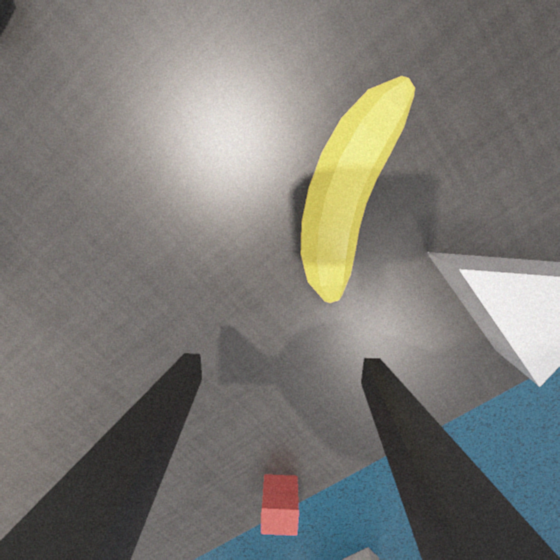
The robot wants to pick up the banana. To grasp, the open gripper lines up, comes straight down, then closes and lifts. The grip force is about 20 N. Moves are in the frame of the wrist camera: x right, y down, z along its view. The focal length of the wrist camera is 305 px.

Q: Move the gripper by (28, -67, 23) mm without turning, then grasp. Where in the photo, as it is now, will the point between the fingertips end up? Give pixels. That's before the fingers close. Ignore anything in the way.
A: (328, 247)

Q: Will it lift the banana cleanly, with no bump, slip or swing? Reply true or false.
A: true
